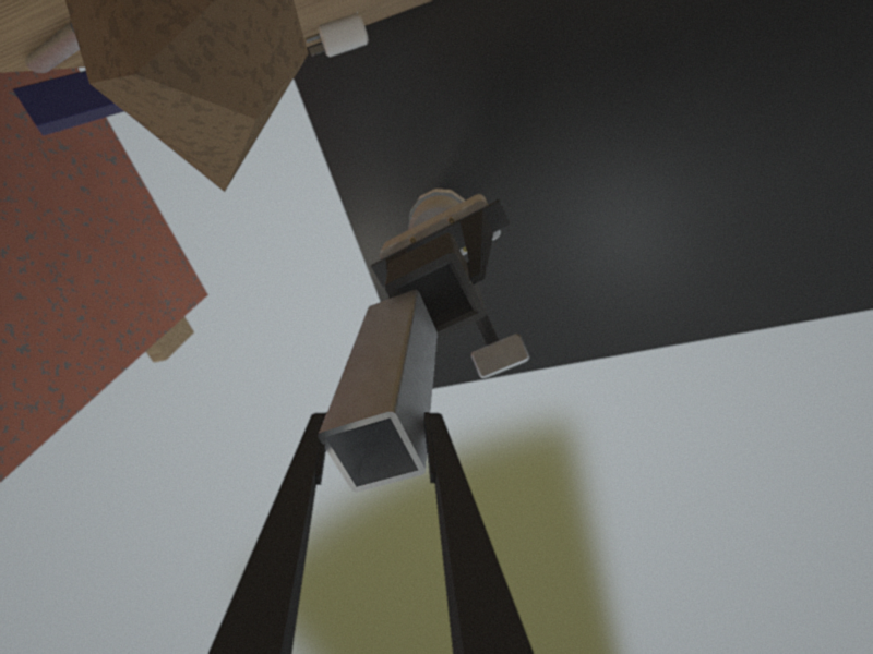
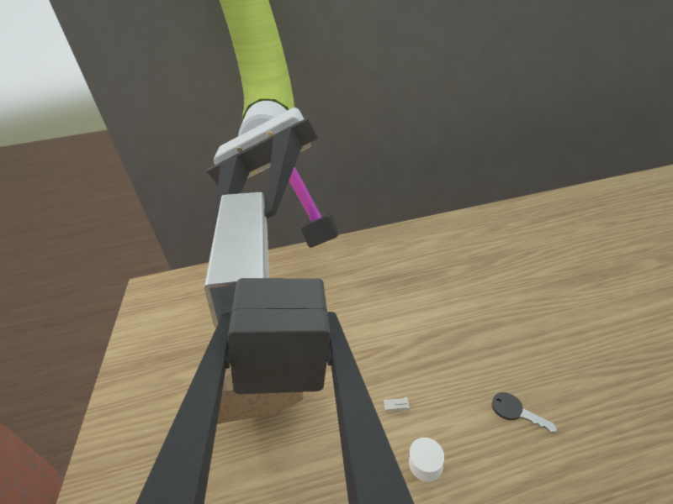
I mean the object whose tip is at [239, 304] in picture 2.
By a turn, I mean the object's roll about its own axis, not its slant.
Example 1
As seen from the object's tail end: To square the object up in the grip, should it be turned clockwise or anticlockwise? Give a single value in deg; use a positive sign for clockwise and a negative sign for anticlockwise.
+26
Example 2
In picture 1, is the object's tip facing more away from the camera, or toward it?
Away
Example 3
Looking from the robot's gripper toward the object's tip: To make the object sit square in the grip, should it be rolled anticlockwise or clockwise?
Clockwise
